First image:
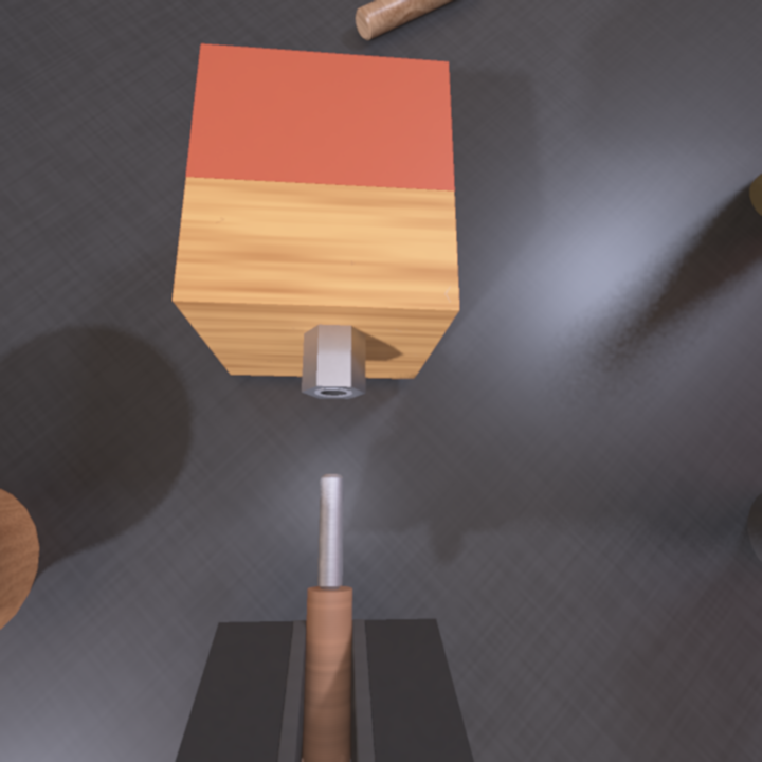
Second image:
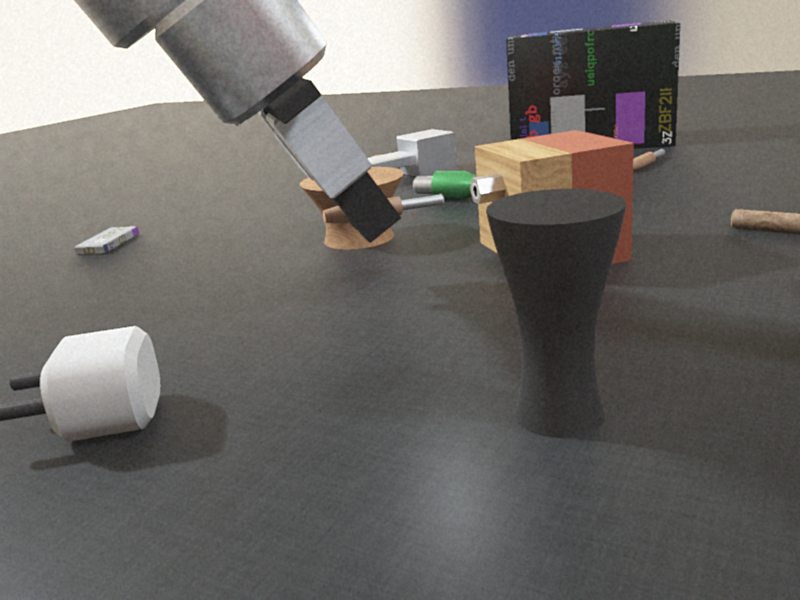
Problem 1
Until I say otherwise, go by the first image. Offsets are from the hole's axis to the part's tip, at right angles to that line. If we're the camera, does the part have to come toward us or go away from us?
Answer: toward us
